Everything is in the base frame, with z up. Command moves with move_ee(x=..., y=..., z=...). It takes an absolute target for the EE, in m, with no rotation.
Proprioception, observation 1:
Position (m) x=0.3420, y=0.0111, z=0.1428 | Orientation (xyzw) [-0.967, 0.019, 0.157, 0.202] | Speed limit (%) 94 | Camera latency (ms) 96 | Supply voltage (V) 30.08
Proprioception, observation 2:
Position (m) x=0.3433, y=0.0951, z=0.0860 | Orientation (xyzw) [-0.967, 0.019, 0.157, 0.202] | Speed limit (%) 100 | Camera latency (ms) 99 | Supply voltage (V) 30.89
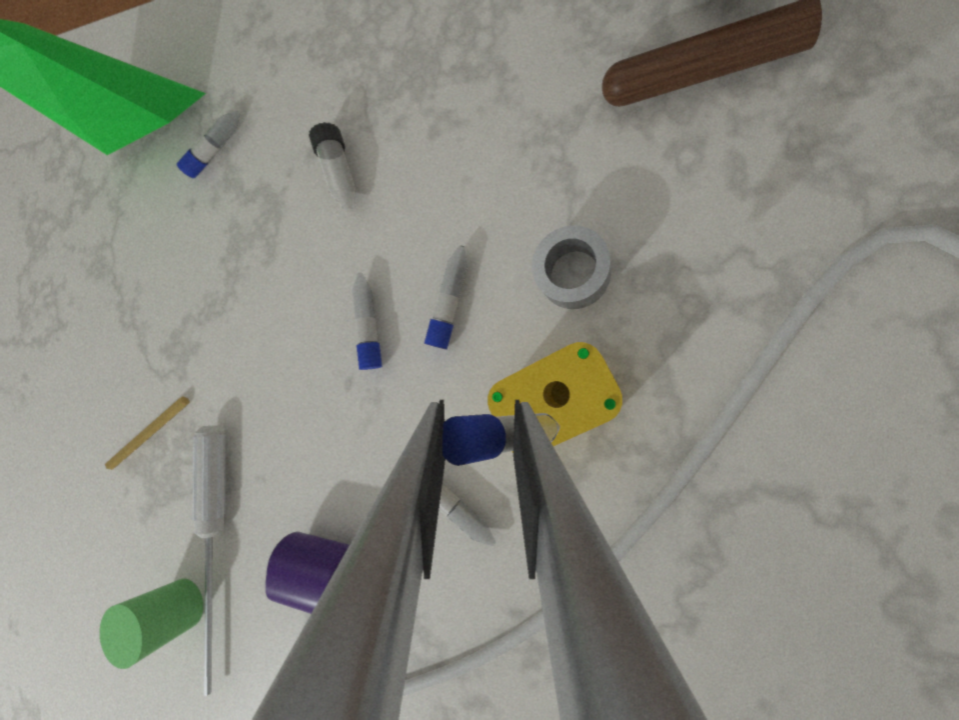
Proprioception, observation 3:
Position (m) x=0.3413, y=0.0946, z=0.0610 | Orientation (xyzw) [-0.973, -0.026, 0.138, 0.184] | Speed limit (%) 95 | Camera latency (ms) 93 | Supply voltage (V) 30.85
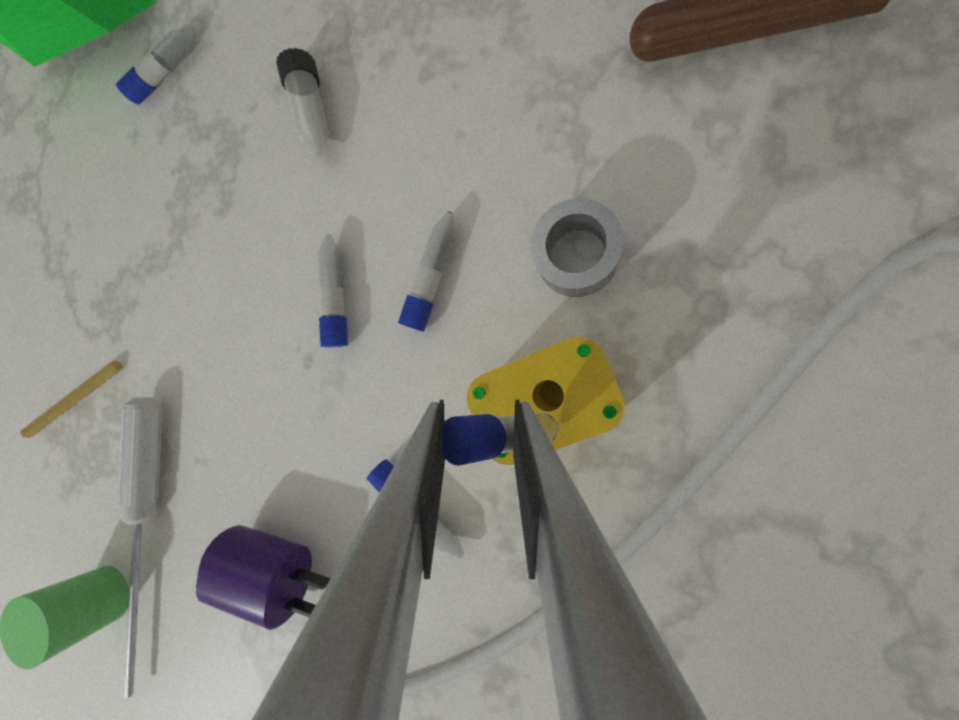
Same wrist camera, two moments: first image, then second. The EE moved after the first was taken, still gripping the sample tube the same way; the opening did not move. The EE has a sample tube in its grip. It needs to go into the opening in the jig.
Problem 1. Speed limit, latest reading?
95%
